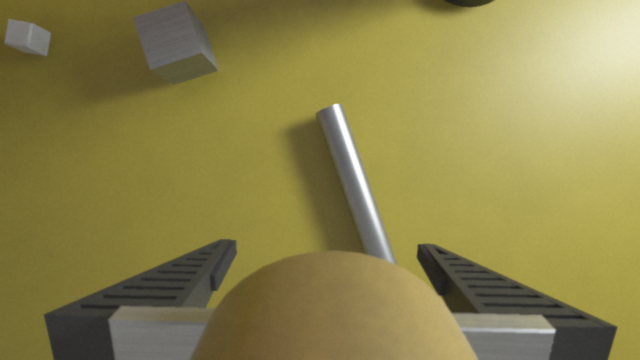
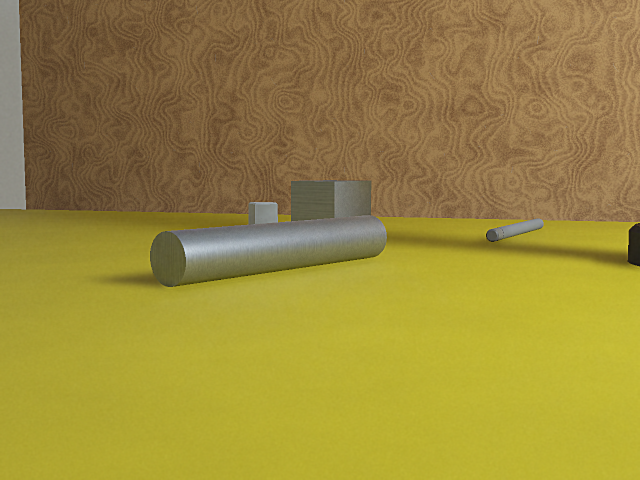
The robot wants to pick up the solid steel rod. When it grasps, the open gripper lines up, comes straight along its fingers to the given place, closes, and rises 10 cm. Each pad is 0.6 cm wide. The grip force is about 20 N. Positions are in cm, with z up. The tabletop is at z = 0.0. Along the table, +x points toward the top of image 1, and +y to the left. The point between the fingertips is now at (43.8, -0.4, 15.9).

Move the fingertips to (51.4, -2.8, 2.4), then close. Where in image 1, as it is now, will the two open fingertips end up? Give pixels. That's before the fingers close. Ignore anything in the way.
(308, 119) and (398, 121)

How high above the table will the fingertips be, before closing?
2.4 cm

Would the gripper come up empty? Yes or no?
Yes
